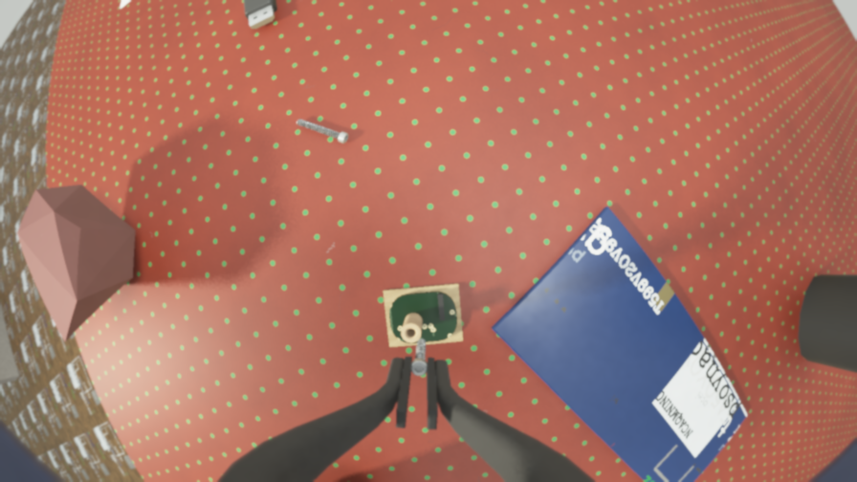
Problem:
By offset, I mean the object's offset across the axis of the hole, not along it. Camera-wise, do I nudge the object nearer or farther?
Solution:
nearer

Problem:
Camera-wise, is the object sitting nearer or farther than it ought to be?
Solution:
farther

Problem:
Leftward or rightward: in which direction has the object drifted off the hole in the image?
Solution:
Rightward

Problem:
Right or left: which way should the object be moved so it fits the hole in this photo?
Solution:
left
